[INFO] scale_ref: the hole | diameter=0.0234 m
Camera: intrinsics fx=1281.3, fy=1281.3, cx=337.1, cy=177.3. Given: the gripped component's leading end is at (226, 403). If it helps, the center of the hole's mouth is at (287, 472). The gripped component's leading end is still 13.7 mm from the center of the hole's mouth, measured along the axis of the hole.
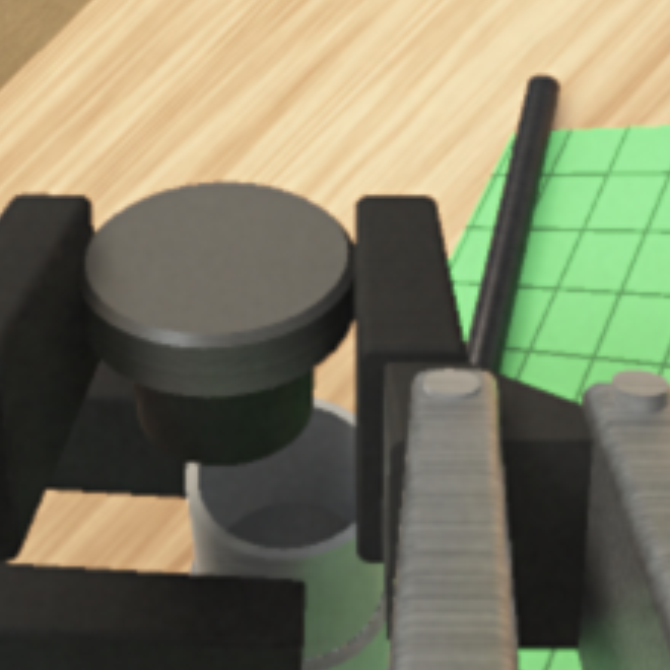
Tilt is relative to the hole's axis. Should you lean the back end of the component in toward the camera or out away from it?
toward

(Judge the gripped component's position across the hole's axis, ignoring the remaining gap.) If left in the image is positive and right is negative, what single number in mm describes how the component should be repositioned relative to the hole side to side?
-7 mm

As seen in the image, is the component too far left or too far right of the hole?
Too far left

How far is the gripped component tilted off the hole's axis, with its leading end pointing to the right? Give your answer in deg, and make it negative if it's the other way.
-1

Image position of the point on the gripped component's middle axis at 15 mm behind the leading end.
(220, 307)

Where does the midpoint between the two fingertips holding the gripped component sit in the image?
(226, 281)

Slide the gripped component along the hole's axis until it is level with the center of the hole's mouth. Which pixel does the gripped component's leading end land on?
(232, 473)

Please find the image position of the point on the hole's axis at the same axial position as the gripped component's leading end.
(284, 402)
